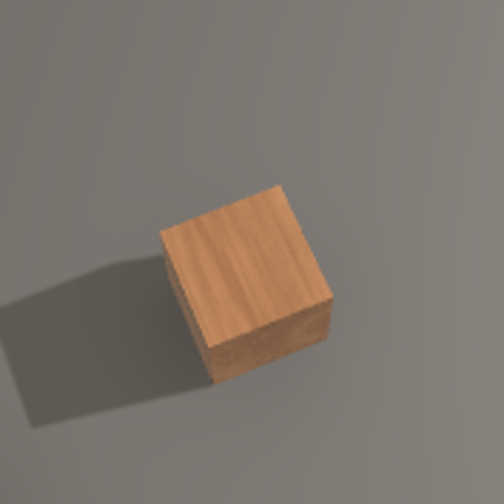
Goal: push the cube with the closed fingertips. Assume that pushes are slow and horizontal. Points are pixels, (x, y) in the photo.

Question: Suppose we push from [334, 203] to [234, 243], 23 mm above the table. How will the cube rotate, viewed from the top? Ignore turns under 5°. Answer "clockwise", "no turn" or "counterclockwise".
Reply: counterclockwise

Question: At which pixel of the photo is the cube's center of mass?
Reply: [246, 287]

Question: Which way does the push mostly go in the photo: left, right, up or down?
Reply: left
